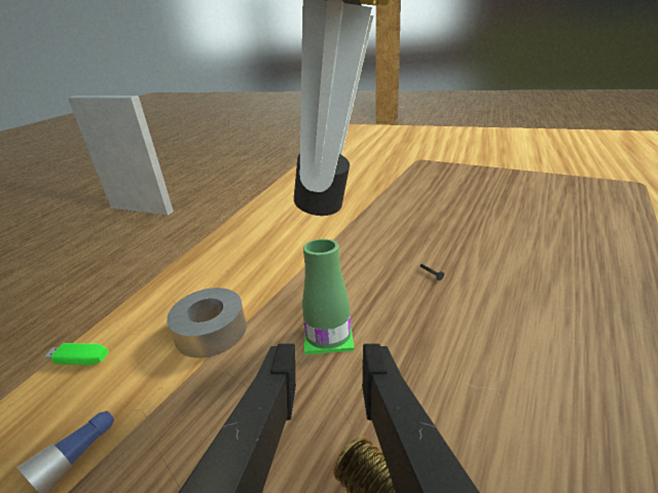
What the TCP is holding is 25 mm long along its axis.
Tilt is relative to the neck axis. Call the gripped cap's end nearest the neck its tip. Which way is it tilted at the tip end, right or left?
left

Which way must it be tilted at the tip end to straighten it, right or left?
right

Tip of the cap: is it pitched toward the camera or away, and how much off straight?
Away, 15°

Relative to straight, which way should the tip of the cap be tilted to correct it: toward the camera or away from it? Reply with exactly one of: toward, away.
toward

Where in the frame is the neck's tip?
(320, 246)

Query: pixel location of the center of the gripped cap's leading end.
(317, 201)

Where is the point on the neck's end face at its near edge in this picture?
(321, 253)

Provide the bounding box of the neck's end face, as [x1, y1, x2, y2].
[303, 238, 337, 254]

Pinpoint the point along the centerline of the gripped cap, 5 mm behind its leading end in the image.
(319, 194)

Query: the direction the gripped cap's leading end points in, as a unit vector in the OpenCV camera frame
[-0.14, 0.75, 0.64]

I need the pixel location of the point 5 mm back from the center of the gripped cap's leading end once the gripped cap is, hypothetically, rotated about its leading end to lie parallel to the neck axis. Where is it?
(317, 193)

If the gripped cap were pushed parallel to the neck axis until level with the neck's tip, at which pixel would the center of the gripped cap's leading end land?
(321, 246)

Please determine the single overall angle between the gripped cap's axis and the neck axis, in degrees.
18
